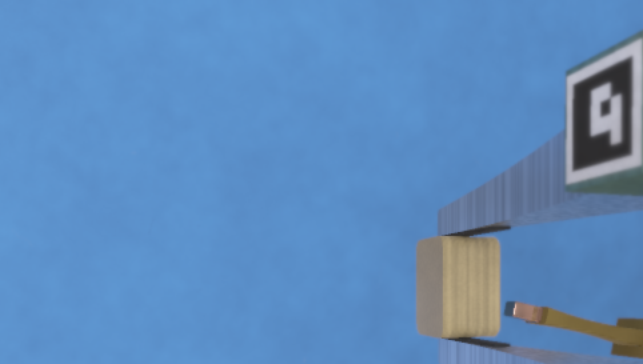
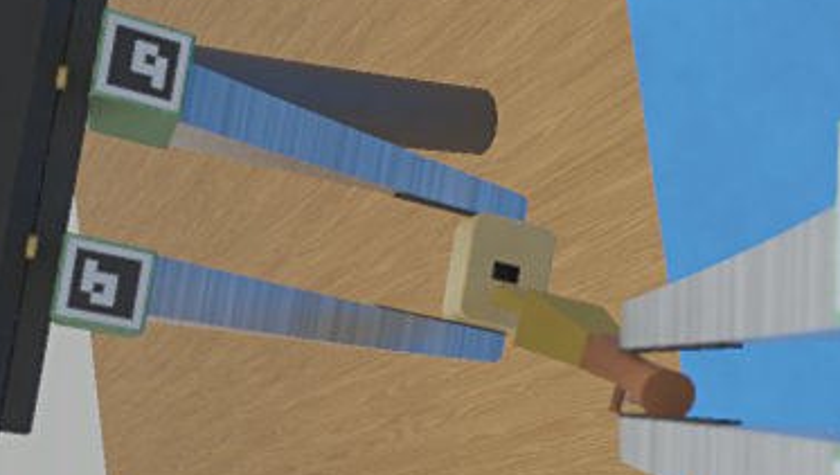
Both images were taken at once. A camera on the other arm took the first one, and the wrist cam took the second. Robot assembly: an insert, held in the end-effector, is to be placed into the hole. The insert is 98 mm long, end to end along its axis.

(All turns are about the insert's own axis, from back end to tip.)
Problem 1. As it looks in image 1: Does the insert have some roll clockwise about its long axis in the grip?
no
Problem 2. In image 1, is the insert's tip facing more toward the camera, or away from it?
toward
